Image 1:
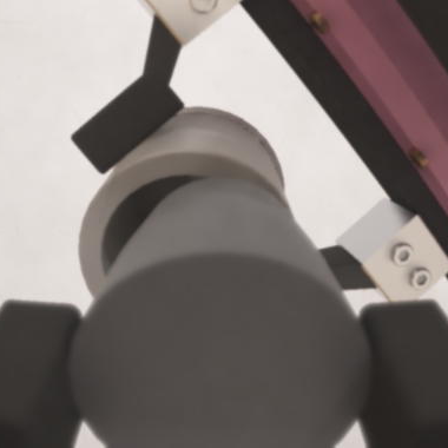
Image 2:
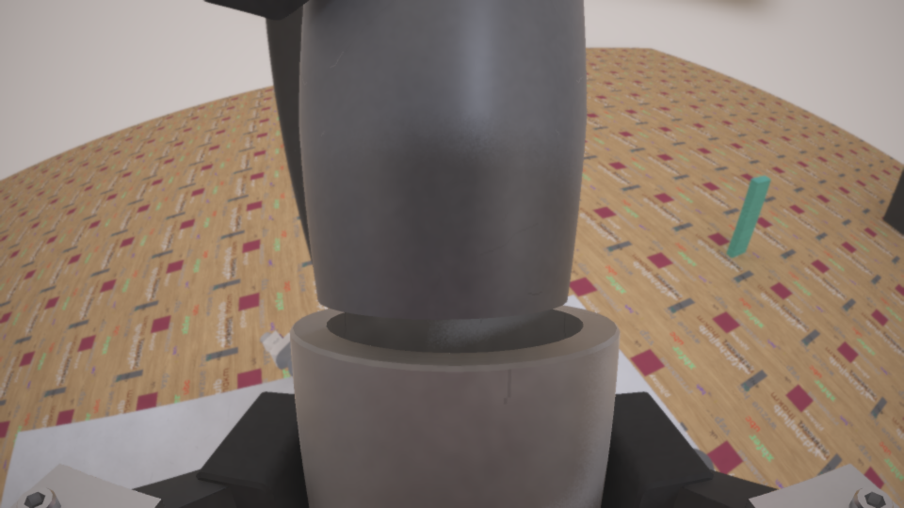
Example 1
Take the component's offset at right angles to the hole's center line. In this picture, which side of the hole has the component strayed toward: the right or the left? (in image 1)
It has strayed toward the right.

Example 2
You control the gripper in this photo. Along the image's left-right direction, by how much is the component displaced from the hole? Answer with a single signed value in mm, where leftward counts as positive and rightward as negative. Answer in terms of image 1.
-5.4 mm

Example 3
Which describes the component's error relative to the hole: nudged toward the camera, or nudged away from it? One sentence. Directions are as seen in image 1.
It's nudged toward the camera.

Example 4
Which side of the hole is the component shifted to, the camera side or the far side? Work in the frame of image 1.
The camera side, 3.3 mm.
